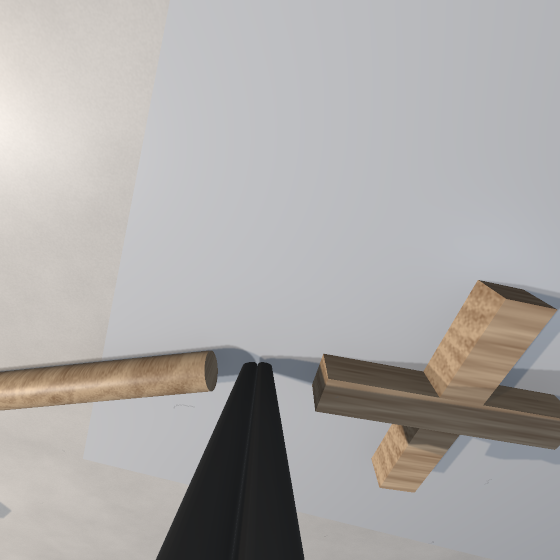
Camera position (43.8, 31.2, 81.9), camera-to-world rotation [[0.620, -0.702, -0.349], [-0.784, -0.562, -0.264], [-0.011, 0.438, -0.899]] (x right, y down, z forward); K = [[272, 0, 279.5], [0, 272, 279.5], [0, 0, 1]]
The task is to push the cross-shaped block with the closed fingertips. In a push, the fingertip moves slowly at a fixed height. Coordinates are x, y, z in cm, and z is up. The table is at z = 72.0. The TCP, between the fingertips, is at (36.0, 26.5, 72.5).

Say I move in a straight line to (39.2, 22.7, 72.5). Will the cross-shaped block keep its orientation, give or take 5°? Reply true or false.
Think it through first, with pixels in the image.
The push goes from (257, 367) to (368, 366).
In the image, it goes mostly right.
The center of mass is at (441, 402). Projected to the push's height, it's at (438, 397).
The push's line passes above the center of mass.
Pushing right, above the center of mass, turns it clockwise.
Answer: false
